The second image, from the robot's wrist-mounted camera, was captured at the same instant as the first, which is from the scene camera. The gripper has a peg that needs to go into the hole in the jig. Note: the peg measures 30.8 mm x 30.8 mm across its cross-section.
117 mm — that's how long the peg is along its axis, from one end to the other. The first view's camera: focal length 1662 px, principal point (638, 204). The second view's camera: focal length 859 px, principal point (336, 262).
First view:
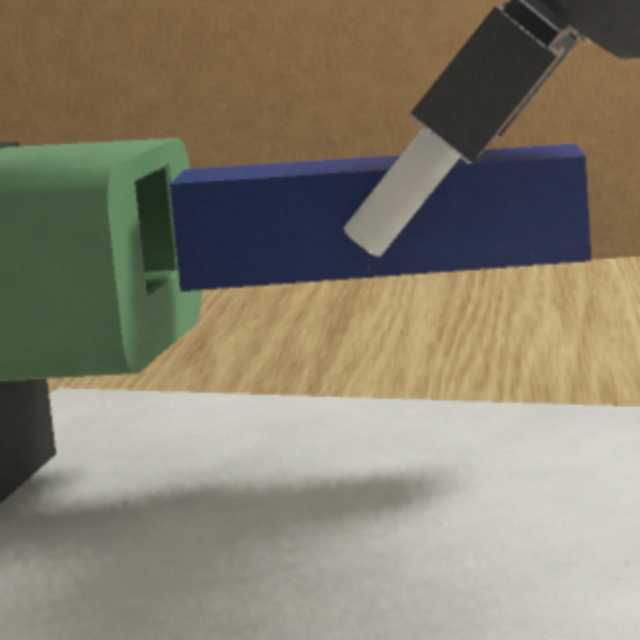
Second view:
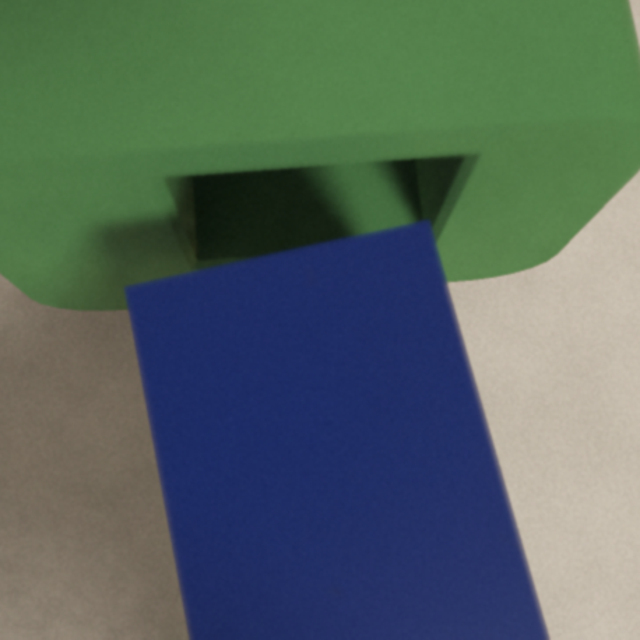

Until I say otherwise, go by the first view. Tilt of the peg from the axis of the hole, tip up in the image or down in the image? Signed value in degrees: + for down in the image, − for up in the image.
1
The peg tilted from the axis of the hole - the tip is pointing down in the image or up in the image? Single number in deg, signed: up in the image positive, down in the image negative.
-1
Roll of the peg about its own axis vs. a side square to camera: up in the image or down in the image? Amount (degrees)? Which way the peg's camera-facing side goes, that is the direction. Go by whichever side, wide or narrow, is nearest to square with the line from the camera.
9° down
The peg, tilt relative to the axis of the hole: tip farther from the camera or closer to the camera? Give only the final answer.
closer
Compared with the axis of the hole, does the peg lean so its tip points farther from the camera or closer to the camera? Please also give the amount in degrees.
8° closer
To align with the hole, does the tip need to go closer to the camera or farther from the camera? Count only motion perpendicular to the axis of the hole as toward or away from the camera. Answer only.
farther
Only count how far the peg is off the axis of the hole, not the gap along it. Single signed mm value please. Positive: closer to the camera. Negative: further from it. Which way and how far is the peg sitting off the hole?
4.6
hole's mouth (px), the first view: (158, 228)
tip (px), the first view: (182, 228)
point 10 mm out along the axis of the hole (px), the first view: (192, 226)
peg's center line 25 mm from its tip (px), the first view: (270, 222)
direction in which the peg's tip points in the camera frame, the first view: [-0.99, 0.07, -0.12]
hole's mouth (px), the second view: (315, 220)
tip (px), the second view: (281, 291)
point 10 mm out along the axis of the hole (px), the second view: (323, 301)
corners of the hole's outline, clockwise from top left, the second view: (161, 180), (470, 157), (426, 249), (197, 268)
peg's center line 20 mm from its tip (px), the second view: (322, 462)
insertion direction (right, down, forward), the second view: [-0.10, -0.96, 0.28]
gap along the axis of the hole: 8.4 mm
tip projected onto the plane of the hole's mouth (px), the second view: (276, 222)
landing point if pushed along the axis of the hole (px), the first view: (153, 230)
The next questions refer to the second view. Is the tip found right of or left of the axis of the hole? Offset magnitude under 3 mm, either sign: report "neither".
left
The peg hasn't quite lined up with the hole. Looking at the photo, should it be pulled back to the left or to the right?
It should be pulled back to the right.
